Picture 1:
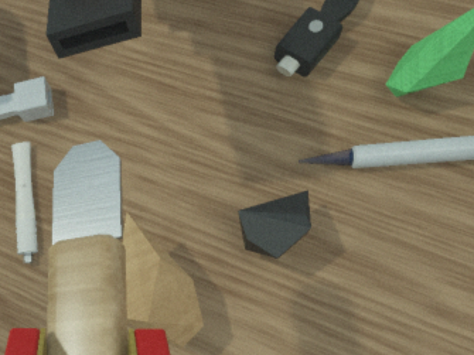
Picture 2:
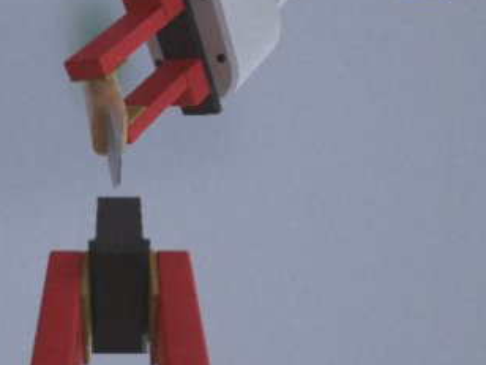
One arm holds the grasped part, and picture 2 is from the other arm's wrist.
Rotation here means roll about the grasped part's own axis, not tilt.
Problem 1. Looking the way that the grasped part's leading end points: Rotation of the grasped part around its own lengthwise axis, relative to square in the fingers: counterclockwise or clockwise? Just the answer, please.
counterclockwise
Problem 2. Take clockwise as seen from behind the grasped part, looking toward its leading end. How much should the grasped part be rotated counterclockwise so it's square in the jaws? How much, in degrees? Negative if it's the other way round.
-21.9
